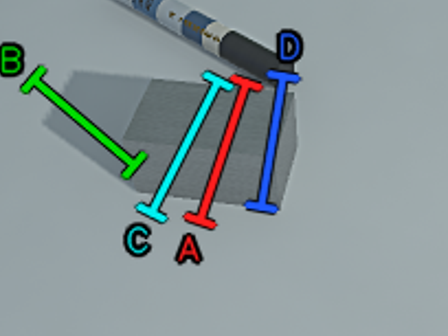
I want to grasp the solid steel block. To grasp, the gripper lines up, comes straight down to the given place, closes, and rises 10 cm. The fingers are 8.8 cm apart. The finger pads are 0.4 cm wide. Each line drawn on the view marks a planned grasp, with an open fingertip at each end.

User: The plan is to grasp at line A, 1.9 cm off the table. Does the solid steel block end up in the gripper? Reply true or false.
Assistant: true
